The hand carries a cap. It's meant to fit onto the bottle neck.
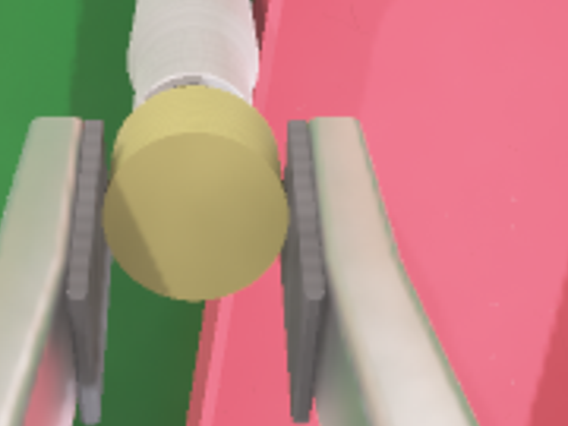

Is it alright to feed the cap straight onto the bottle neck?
Yes. It's lined up and straight, so guide it straight on.
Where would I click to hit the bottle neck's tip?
(192,132)
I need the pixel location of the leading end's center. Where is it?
(195,163)
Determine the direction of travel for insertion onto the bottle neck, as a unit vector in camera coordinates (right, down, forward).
[0.00, -0.29, 0.96]
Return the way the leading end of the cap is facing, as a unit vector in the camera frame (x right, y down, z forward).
[0.00, -0.29, 0.96]
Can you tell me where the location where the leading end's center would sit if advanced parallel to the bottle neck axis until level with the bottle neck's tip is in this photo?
(195,134)
